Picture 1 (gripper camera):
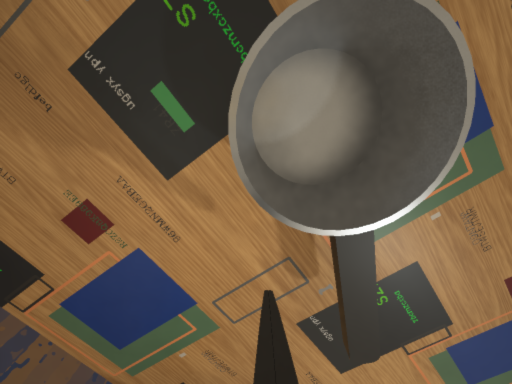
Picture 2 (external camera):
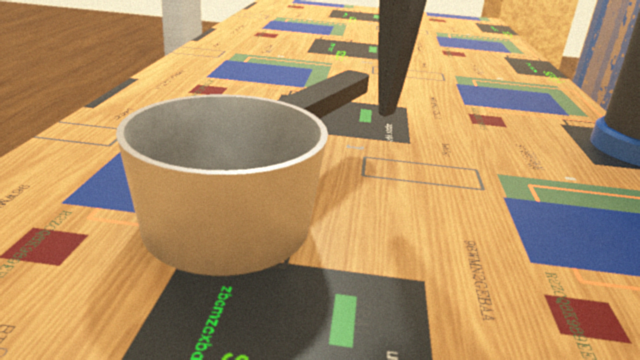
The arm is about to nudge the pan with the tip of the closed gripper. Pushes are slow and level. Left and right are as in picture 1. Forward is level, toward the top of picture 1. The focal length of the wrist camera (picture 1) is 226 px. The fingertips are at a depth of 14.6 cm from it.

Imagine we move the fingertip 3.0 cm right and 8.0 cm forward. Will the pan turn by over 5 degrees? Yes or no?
No

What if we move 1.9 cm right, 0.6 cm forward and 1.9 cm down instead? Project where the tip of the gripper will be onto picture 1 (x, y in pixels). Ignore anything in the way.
[293, 268]

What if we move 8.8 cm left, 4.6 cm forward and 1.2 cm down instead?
[128, 223]

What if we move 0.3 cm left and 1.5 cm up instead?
[264, 315]

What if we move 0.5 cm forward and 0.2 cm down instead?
[267, 286]

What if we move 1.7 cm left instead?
[241, 295]

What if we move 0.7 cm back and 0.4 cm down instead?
[267, 299]
